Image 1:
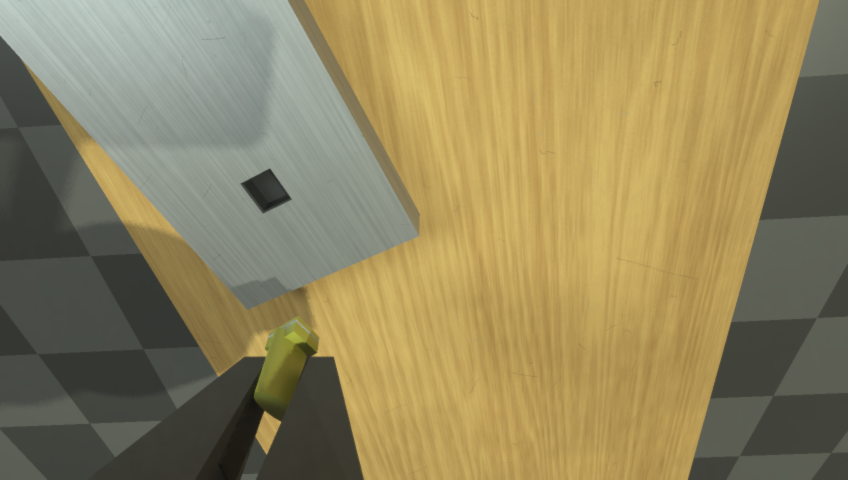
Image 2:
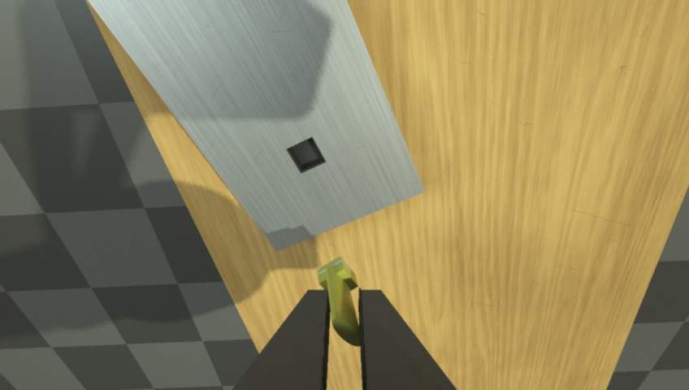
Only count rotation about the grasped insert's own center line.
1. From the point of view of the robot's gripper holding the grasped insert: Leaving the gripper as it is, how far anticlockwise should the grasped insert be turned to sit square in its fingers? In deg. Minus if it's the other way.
-31
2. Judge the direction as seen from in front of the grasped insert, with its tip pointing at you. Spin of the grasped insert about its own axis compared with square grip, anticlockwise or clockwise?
clockwise
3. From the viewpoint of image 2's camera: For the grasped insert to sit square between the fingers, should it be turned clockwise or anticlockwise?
clockwise
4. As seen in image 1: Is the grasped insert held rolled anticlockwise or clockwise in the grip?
anticlockwise
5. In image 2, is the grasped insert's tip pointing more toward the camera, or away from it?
away
